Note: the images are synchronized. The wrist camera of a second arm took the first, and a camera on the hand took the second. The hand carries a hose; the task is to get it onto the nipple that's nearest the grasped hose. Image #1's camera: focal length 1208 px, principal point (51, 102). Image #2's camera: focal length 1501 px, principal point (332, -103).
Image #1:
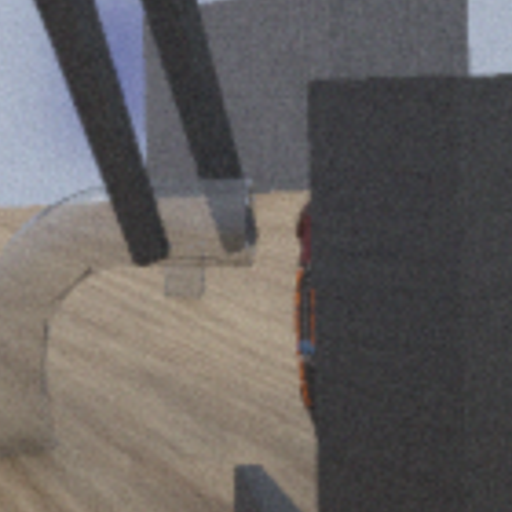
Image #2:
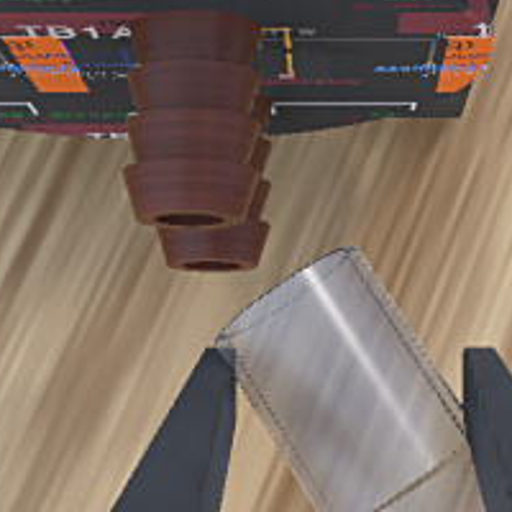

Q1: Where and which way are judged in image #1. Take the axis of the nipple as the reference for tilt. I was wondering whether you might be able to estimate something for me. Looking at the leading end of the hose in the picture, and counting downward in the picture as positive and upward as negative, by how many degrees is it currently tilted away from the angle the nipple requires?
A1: -4°
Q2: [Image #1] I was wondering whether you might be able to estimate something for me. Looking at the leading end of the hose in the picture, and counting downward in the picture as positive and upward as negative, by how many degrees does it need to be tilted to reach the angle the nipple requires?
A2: +4°
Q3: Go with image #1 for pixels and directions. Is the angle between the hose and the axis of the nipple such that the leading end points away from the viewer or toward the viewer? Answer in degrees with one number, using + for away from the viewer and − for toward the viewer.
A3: +33
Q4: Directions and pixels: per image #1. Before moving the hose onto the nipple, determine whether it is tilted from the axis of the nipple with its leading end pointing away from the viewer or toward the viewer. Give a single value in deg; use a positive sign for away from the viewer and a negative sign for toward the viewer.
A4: +33
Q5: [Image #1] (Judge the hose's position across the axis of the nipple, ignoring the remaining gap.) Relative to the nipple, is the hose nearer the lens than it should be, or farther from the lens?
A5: Nearer
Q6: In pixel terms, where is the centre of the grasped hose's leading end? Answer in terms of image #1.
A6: (251, 223)
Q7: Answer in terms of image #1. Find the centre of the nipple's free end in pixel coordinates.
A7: (314, 227)
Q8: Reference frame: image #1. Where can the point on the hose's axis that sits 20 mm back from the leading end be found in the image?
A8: (167, 222)
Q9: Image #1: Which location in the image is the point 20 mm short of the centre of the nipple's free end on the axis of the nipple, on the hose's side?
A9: (248, 222)
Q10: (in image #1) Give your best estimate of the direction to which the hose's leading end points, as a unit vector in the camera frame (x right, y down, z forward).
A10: [0.96, -0.02, -0.28]
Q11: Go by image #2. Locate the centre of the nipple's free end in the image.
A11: (189, 219)
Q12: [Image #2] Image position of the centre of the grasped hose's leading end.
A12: (285, 292)
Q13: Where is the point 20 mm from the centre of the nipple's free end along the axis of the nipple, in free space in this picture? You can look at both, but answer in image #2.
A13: (183, 391)
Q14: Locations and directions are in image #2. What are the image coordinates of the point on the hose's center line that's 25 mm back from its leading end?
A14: (404, 480)
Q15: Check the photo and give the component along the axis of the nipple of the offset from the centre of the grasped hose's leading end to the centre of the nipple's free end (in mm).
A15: 8.9 mm
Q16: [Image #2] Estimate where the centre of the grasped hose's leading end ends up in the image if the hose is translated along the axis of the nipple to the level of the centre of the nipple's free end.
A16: (286, 217)
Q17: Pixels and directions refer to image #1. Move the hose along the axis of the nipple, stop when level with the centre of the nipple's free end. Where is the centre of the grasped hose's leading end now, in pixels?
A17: (281, 226)
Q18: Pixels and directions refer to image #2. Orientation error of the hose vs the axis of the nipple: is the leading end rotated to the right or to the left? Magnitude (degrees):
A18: Left, 33°
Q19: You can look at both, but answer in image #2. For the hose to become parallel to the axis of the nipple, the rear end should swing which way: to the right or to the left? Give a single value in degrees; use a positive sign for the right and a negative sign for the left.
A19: -33
